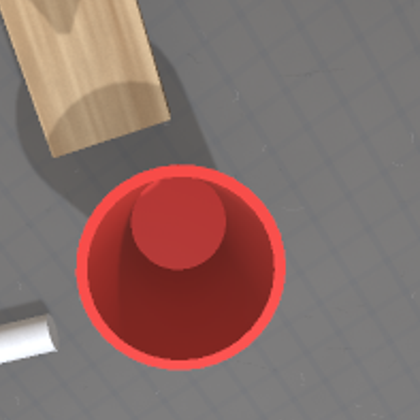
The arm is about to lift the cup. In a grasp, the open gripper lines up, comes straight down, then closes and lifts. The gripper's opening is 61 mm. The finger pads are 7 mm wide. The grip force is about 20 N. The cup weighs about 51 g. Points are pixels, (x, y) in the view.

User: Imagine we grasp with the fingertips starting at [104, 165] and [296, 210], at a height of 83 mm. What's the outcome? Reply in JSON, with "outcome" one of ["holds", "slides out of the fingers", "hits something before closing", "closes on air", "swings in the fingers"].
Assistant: {"outcome": "slides out of the fingers"}
